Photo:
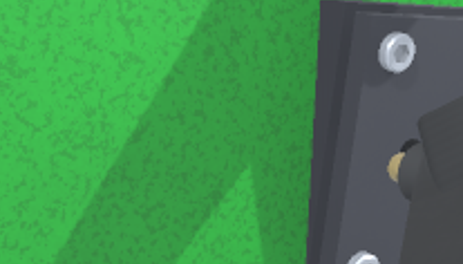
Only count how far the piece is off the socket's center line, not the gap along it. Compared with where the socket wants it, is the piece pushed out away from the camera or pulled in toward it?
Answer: Pulled in

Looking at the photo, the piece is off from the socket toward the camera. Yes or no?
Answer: Yes

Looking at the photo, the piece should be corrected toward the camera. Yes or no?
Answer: No
